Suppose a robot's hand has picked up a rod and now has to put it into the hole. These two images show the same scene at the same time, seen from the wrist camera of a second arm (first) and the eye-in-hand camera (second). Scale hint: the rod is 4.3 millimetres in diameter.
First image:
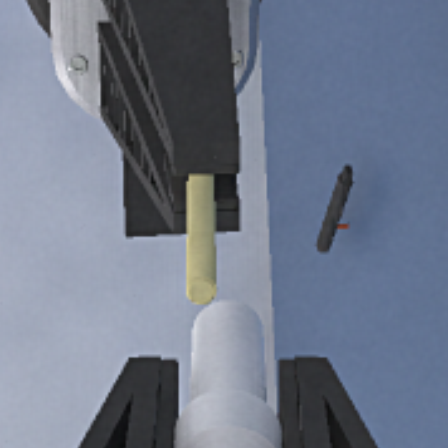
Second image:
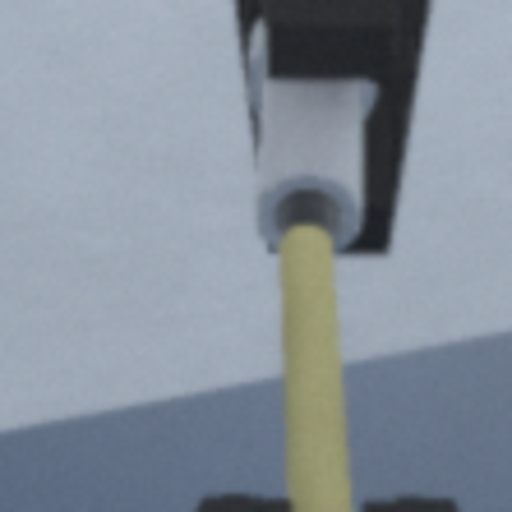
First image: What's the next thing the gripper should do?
Swing the rod's rear end 2° to the near side, pivoting on its tip. Shift the rod 4 mm right. Then push it straight in.
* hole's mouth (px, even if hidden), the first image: (228, 330)
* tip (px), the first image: (201, 292)
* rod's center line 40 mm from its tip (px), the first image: (201, 187)
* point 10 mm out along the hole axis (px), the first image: (228, 293)
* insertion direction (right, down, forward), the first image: [0.00, 0.32, -0.95]
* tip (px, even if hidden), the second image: (305, 245)
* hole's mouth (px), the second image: (308, 218)
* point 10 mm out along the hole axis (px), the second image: (306, 281)
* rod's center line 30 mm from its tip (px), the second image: (317, 464)
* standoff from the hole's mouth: 10 mm
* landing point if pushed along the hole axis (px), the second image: (307, 180)
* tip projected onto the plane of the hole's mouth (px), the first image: (199, 329)
